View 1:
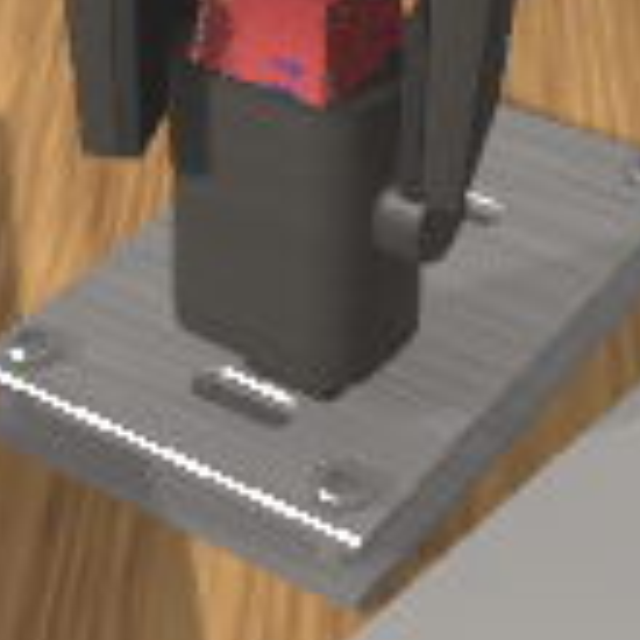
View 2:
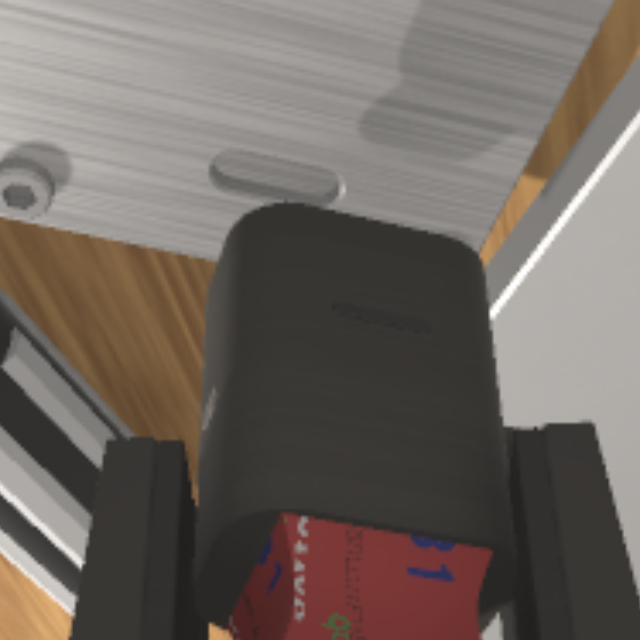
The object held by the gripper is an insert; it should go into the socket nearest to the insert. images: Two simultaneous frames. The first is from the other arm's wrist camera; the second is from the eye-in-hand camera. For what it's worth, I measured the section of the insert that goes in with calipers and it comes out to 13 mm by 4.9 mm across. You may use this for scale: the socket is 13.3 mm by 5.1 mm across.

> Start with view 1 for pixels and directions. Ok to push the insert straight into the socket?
No. Shift the insert 5.7 mm left and 3.2 mm away from the camera. Then push it straight in.
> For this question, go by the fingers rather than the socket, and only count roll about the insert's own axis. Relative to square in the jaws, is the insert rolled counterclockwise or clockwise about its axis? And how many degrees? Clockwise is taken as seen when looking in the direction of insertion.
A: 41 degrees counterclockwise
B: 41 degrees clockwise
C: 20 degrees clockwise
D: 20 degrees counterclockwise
C
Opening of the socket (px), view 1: (243, 397)
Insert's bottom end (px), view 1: (295, 374)
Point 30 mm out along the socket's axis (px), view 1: (243, 175)
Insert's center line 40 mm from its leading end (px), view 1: (300, 62)
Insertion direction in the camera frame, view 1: [0.00, 0.85, 0.53]
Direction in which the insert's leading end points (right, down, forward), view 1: [0.00, 0.85, 0.53]
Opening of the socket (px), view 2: (277, 181)
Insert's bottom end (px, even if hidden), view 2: (342, 231)
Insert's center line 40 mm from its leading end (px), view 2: (353, 571)
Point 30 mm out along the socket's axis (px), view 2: (275, 411)
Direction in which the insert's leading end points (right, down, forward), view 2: [0.01, -0.79, 0.61]
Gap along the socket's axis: 5.8 mm
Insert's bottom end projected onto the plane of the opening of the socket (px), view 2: (340, 191)
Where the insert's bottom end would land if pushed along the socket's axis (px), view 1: (294, 416)
